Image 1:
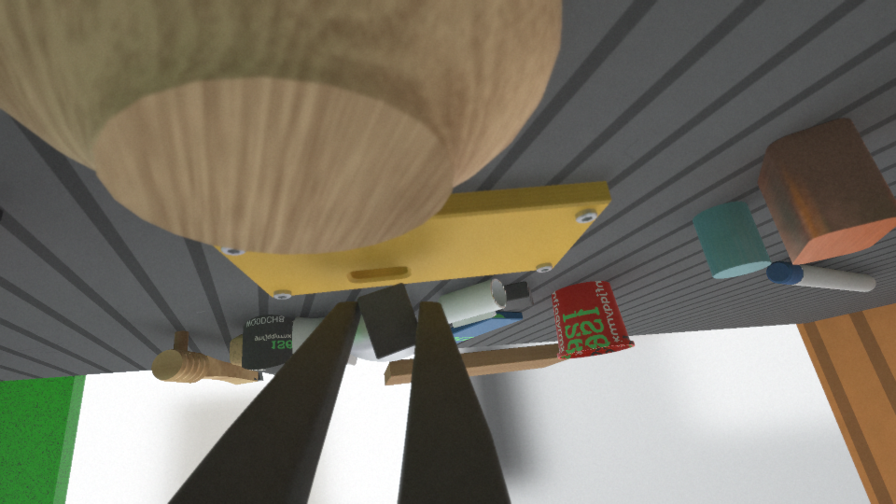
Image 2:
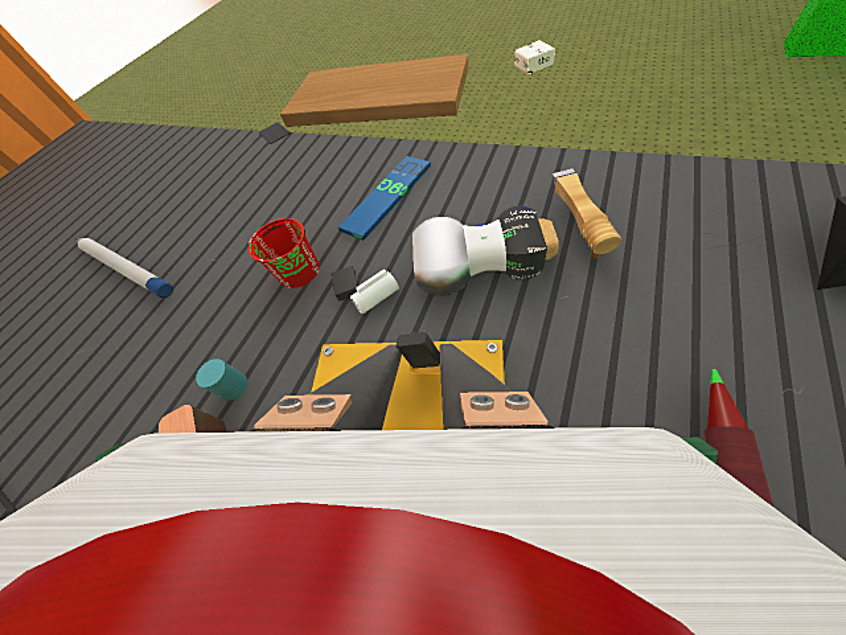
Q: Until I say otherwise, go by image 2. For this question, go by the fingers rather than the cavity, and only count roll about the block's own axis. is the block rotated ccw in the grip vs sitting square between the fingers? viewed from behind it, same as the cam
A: no

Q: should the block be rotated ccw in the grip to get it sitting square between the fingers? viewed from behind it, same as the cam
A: yes

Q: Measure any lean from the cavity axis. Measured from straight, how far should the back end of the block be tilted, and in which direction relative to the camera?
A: 13°, toward the camera

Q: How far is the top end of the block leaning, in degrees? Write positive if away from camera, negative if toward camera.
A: +13°

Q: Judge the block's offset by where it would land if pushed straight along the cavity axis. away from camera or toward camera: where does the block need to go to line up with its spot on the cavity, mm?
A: away from camera, 2 mm

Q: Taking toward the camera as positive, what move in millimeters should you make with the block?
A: -2 mm

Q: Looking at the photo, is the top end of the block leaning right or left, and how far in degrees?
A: Left, 10°

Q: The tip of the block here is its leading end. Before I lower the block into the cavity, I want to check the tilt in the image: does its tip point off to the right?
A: Yes
